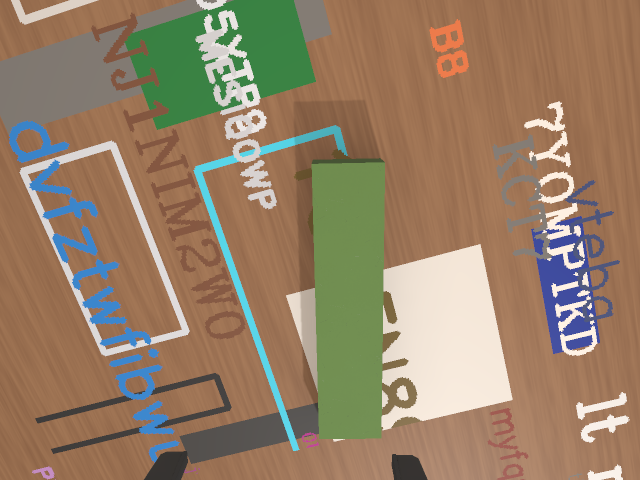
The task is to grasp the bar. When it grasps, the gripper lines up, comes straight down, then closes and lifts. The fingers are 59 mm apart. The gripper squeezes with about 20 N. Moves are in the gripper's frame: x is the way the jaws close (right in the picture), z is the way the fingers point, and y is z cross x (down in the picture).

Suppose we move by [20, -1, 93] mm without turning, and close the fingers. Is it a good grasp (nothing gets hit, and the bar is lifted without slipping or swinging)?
No

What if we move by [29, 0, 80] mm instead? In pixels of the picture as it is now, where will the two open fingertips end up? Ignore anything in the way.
[302, 332] and [433, 334]

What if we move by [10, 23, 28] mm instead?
[241, 456] and [406, 459]

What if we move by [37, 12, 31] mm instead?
[318, 426] and [483, 428]

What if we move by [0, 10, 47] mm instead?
[223, 392] and [374, 394]
